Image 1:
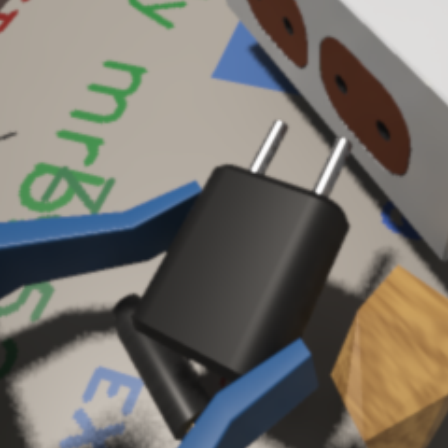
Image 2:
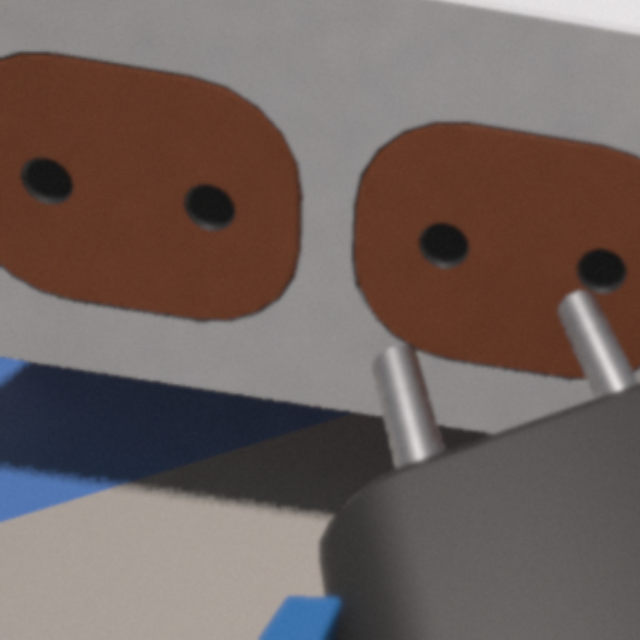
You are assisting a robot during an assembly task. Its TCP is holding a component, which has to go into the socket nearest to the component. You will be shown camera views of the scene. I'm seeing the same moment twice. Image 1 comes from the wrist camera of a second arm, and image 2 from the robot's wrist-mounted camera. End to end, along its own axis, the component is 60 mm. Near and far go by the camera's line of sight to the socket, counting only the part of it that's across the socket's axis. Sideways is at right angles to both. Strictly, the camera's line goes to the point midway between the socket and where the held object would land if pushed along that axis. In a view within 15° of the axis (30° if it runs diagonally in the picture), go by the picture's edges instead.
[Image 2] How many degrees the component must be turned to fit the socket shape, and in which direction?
9° clockwise
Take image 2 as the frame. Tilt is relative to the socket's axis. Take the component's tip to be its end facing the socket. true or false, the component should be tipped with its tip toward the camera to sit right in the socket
false
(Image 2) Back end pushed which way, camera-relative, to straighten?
Toward the camera.
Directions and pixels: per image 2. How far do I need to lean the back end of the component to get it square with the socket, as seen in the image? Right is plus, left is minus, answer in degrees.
-33°
